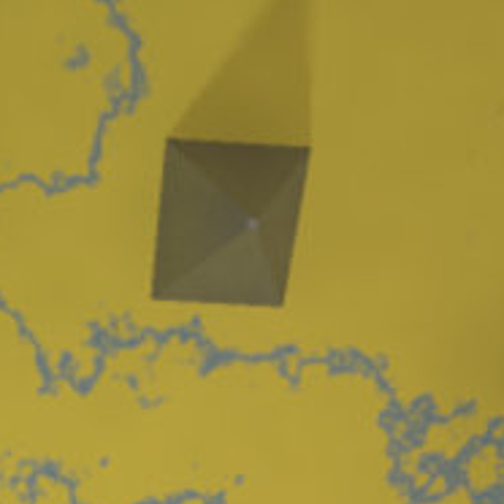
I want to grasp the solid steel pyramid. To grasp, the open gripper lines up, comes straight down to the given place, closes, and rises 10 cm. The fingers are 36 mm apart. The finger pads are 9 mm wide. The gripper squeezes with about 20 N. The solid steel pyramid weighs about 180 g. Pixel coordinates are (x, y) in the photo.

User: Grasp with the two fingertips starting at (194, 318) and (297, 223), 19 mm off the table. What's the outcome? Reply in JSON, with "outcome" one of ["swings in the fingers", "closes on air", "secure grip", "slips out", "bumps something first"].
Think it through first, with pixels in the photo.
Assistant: Way in: clear.
The fingers overlap it by 12 mm from their tips.
They meet a corner or a slope.
That's too steep for friction to hold.
Answer: {"outcome": "slips out"}
